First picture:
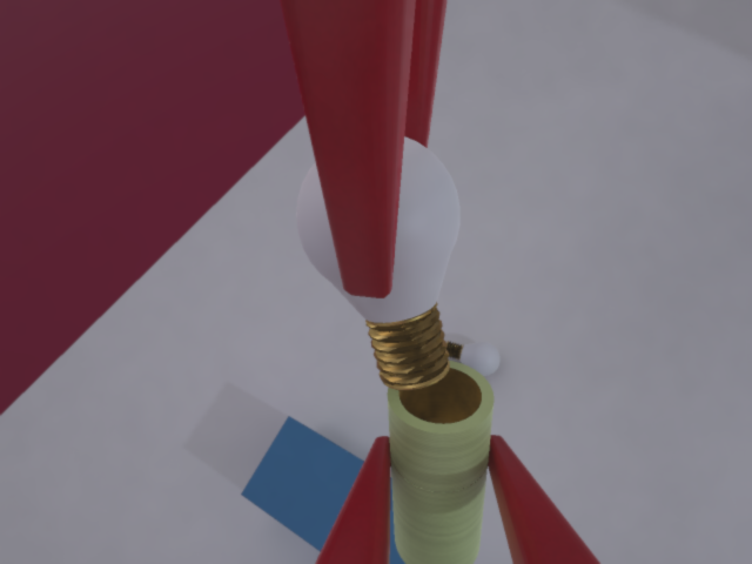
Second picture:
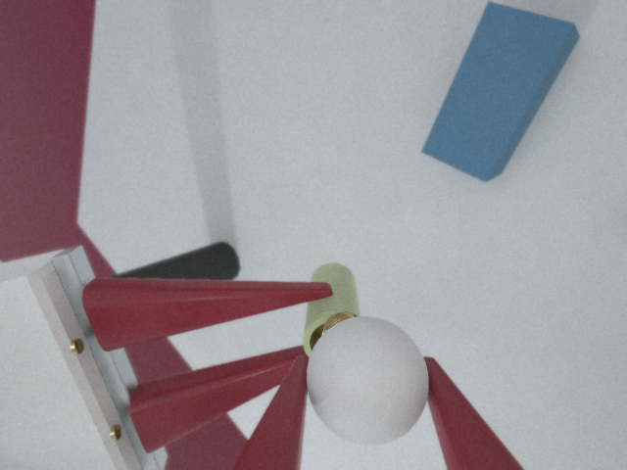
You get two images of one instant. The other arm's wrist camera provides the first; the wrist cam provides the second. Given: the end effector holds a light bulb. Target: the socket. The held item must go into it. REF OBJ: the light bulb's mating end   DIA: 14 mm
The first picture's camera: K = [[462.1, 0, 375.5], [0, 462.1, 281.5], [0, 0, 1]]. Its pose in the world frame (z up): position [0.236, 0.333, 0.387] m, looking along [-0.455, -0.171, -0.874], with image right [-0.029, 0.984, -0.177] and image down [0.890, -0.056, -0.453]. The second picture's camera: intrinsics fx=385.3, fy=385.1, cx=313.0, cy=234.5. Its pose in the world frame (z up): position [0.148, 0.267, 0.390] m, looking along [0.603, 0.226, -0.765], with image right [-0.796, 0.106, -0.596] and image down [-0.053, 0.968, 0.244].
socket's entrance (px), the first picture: (439, 392)
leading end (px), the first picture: (415, 372)
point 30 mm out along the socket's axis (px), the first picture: (443, 245)
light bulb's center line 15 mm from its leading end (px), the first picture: (398, 300)
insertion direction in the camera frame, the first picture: [0.05, 0.87, 0.49]
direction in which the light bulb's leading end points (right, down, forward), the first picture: [0.23, 0.92, 0.30]
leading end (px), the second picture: (343, 332)
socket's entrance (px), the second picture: (333, 342)
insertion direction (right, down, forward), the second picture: [0.04, -0.31, 0.95]
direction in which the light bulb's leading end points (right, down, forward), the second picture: [-0.10, -0.09, 0.99]
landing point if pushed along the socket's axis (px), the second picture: (343, 329)
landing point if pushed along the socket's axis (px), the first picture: (415, 379)
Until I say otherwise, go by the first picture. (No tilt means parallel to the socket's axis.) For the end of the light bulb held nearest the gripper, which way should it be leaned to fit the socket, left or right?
right
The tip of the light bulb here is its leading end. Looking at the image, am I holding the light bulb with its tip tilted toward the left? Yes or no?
No
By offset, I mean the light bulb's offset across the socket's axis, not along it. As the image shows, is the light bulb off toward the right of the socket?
No
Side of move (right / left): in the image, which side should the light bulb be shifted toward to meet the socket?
Right
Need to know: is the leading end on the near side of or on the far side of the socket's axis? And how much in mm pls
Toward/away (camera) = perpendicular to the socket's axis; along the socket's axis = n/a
far side, 4 mm
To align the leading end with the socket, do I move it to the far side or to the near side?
near side
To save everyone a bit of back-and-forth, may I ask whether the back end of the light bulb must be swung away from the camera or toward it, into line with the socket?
Toward
